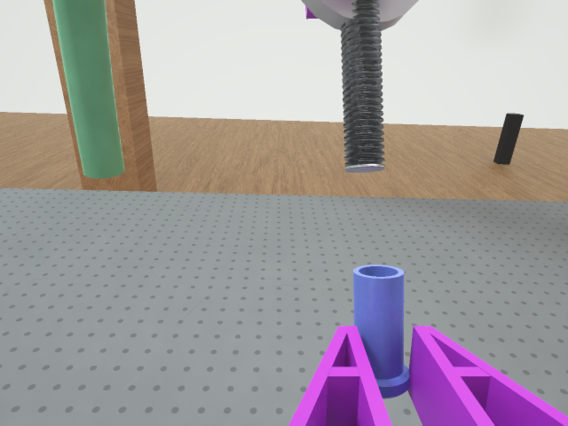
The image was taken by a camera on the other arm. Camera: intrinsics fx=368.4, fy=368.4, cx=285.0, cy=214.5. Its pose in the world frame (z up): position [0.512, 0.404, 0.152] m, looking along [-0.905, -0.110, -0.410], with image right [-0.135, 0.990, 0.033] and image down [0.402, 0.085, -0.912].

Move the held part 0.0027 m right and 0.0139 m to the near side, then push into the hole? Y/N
No. That move goes the wrong way. Tilt the held part's tail end 8 degrees to the near side, pivoting on its leading end. Move the held part 0.0027 m right and 0.0139 m to the far side. Then push it straight in.
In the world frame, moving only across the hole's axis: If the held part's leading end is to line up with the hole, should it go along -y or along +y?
+y
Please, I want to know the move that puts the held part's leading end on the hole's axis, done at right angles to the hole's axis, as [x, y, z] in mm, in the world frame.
[-13.1, 4.2, -3.5]
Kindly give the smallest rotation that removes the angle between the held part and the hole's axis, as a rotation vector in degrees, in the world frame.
[-1, 8, 1]
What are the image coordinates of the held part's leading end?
(364, 170)
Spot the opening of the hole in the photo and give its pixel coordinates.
(378, 271)
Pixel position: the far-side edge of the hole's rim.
(377, 266)
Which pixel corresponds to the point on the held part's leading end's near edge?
(364, 167)
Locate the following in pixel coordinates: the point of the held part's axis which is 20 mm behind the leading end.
(361, 68)
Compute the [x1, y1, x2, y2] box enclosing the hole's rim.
[358, 266, 398, 276]
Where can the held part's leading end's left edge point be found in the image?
(344, 171)
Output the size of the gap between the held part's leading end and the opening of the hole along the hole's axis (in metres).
0.0240
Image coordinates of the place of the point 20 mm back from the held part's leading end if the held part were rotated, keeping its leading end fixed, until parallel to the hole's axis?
(363, 63)
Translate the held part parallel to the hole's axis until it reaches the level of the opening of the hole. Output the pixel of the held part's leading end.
(365, 289)
